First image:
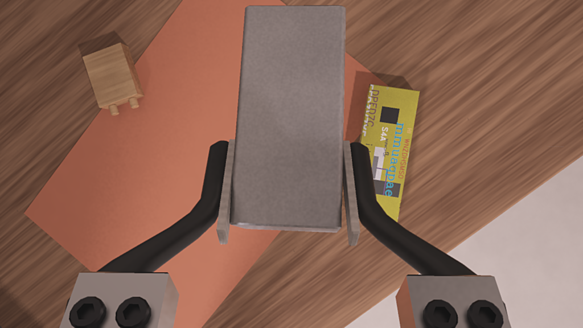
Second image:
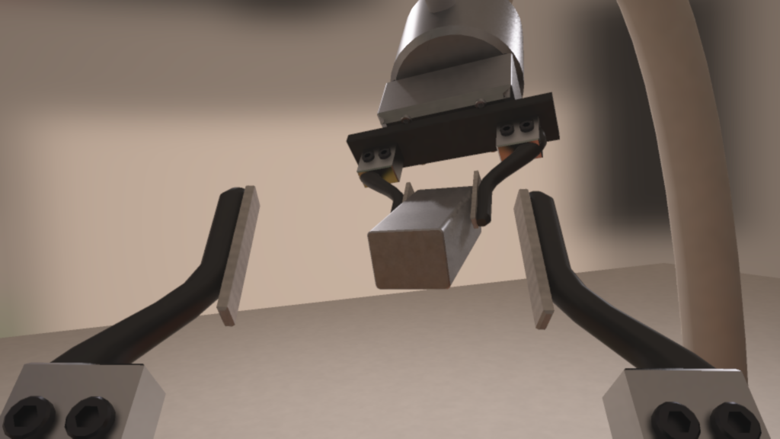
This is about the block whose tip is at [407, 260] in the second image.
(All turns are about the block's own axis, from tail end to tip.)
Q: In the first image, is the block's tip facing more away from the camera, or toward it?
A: Away
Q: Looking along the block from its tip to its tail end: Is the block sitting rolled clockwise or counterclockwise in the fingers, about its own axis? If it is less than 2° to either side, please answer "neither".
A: Clockwise
